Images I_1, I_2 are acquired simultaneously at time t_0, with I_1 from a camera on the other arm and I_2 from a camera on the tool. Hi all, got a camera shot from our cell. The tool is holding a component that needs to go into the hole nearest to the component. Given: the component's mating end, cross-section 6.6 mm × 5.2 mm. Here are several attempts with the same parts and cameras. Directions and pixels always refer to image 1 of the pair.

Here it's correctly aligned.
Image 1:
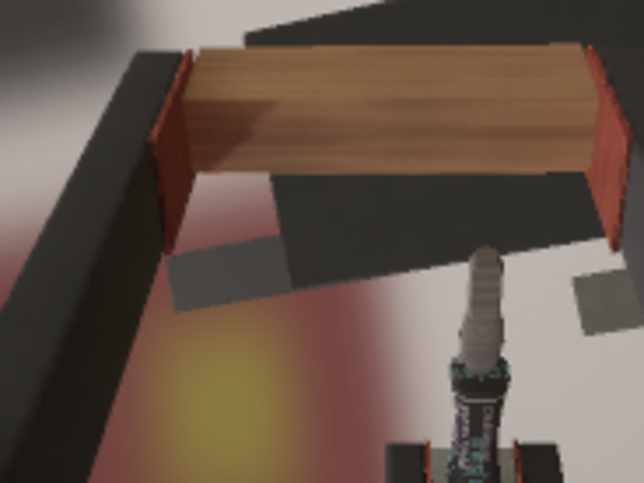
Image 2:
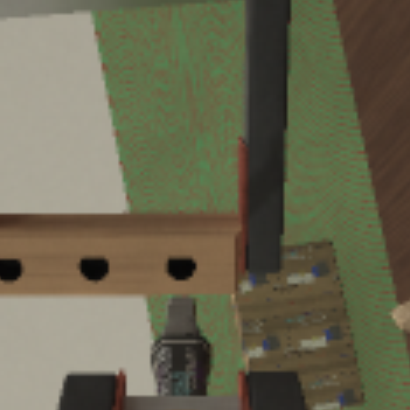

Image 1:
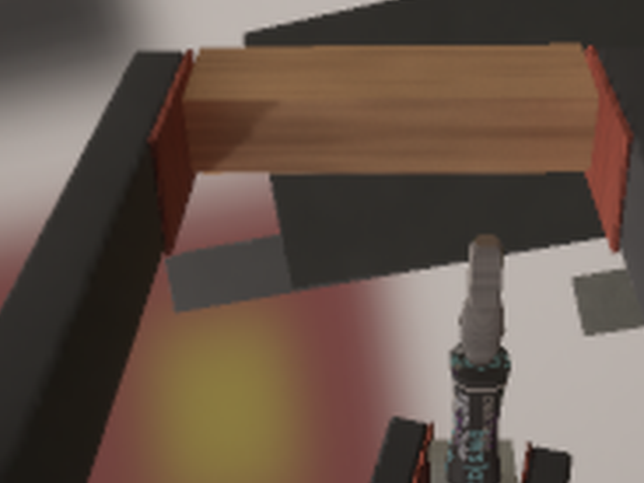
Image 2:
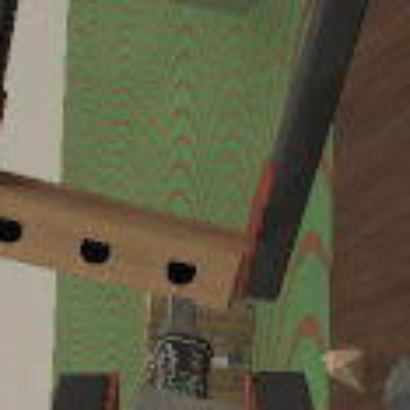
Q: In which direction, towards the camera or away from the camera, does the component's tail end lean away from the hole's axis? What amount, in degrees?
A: 0 deg

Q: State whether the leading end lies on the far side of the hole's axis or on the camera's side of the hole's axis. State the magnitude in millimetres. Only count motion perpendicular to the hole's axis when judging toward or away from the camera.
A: 0.1 mm to the camera's side

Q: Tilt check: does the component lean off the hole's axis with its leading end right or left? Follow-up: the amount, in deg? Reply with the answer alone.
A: 0 deg
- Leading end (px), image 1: (487, 241)
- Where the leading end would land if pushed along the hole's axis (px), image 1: (492, 147)
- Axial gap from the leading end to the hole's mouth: 21.6 mm
